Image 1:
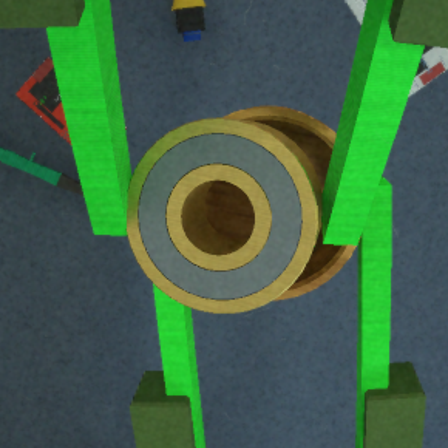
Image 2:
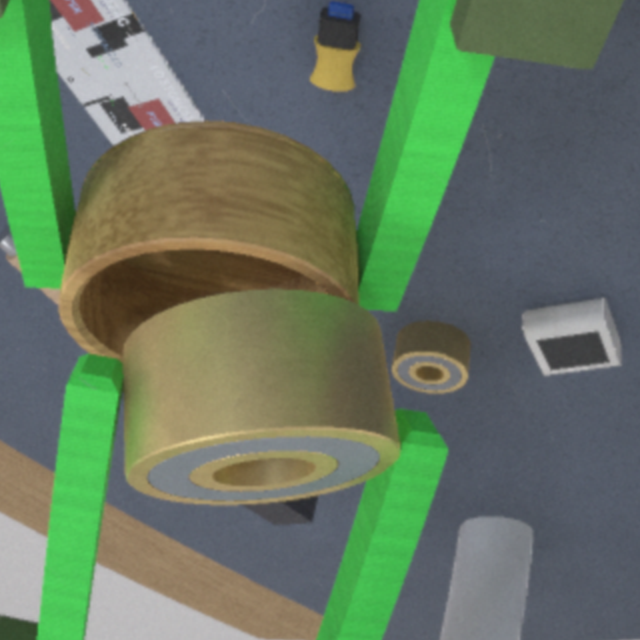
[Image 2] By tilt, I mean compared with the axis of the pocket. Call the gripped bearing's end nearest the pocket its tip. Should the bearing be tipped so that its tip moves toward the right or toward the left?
Its tip should move toward the right.
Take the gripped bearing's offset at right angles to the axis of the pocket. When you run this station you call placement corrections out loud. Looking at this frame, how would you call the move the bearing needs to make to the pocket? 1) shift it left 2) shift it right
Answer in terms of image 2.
1
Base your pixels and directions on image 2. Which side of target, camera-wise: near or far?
Far.
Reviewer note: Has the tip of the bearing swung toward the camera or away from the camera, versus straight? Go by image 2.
The tip has swung 4° toward the camera.
